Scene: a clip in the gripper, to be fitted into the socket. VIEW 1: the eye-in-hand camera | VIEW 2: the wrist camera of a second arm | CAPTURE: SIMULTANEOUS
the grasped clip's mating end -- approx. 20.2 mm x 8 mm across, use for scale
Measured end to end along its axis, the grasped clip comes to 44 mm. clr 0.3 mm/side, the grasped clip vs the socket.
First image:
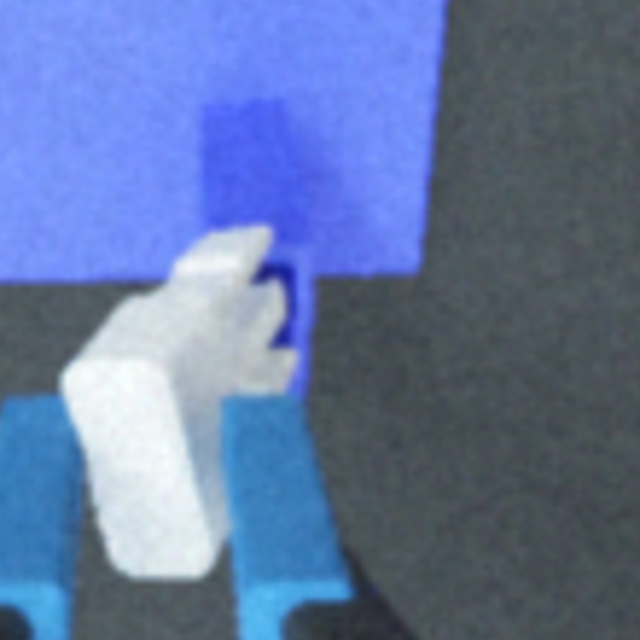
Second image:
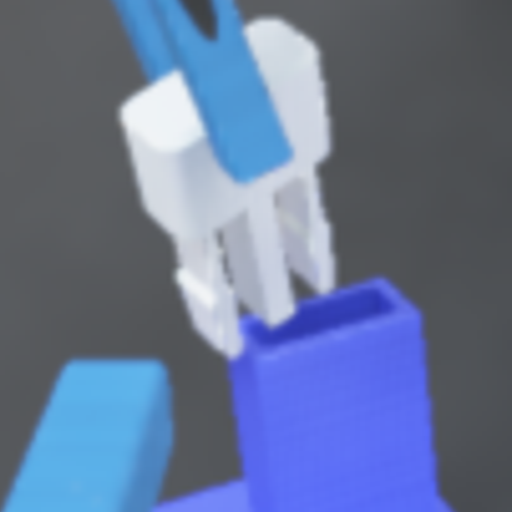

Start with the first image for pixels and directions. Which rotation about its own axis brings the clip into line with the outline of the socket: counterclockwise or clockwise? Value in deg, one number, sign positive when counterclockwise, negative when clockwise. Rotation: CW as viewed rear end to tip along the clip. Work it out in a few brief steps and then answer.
Across its tip, its midline runs from x=222, y=301 to x=284, y=295
Matched to the socket, that would run from x=221, y=294 to x=284, y=303
So it's rolled about 15° counterclockwise
Final answer: -15

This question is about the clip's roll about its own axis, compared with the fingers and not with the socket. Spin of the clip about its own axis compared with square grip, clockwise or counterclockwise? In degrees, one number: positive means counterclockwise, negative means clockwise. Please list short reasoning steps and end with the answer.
Across its tip, its midline runs from x=222, y=301 to x=284, y=295
Square in the fingers, that would run from x=221, y=294 to x=284, y=302
So it's rolled about 13° counterclockwise
Final answer: 13

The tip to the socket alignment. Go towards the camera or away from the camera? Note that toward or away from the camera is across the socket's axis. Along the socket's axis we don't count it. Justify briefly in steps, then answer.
The first image: tip at x=253, y=298, socket at x=261, y=330
The second image: tip at x=265, y=306, socket at x=321, y=317
Let g be the gap along the axis, d the offset away from the first image's camera, and s the offset to the right in the first image
s ≈ -0.5 mm
In the first image it looks -4.0 mm out along the axis: 0.58 g + 0.81 d = -4.0
In the second image it looks 2.4 mm out along the axis: 0.88 g + 0.22 d + 0.43 s = 2.4
Solving: g = 5.1 mm, d = -8.6 mm
Final answer: away

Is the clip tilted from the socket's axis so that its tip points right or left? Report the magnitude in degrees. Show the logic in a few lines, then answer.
Tip at x=253, y=298
30 mm back along its center line: x=177, y=412
If it were straight, that would be at x=273, y=456
The difference has a component of 88.5 px left
At about 9.46 px/mm, that's 88.5 / 9.46 = 9.4 mm
Its rear end leans asin(9.4 / 30) = 18° that way, so its tip points right
Final answer: right, 18 degrees

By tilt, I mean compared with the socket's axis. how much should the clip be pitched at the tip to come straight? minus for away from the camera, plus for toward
+12°

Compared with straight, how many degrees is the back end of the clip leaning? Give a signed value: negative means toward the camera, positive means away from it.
-12°
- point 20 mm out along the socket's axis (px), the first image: x=273, y=428
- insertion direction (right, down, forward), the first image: [0.04, -0.56, 0.83]
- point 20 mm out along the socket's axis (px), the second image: x=306, y=189
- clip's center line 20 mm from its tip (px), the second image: x=245, y=208
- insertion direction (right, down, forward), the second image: [0.10, 0.89, 0.44]
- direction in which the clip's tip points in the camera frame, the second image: [0.11, 0.67, 0.74]
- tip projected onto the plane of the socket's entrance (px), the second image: x=269, y=338
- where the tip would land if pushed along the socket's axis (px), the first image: x=250, y=276

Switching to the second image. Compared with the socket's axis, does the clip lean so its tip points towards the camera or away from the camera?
away

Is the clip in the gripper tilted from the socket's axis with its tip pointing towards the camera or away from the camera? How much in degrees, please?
away, 21 degrees
